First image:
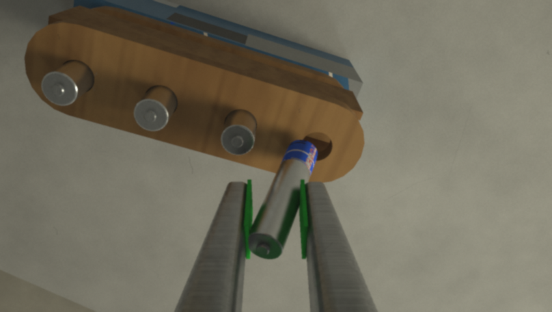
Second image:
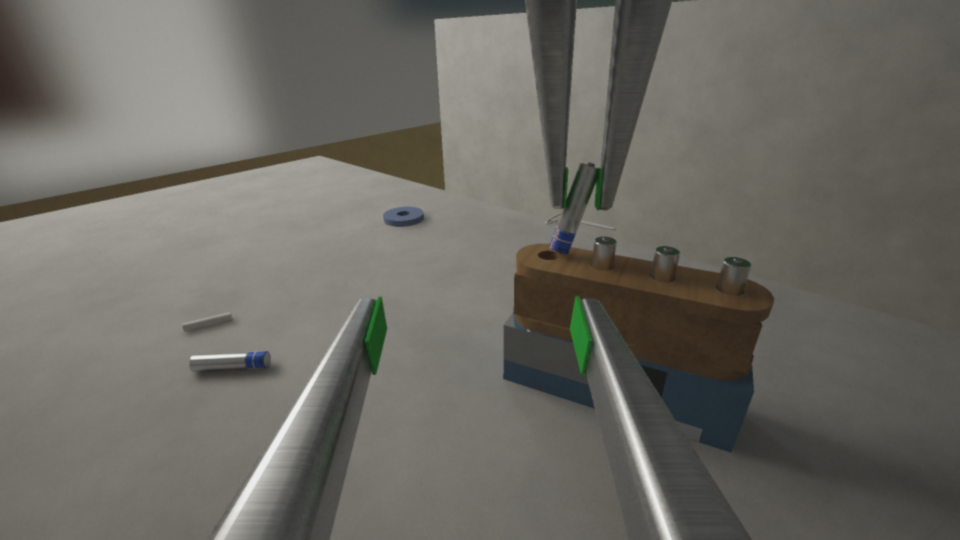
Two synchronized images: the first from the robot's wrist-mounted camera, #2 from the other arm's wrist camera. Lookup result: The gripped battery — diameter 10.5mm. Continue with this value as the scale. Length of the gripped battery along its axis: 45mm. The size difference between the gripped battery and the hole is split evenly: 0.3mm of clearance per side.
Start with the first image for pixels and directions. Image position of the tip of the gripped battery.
x=302, y=151
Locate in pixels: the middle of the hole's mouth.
x=316, y=146
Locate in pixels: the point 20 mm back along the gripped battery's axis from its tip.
x=287, y=189
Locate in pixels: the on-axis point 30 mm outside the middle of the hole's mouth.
x=325, y=191
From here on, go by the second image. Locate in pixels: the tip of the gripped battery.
x=558, y=250
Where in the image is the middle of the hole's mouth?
x=548, y=255
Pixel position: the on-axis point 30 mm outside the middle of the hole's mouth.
x=551, y=199
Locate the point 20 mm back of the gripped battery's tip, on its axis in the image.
x=572, y=213
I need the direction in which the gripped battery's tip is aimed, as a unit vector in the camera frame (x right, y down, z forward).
[-0.29, 0.90, 0.32]
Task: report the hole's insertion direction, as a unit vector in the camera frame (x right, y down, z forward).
[0.02, 0.88, 0.48]
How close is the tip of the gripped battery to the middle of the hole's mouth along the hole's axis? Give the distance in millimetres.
3 mm
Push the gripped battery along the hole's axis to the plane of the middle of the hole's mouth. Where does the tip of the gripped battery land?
x=558, y=255
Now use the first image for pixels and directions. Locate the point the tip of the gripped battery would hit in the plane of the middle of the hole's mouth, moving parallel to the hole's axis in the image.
x=302, y=148
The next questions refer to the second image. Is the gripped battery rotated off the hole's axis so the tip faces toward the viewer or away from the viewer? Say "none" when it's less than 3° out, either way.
Toward
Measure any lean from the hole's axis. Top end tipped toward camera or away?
away
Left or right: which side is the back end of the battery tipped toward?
Right
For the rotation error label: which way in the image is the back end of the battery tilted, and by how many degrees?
Right, 16°
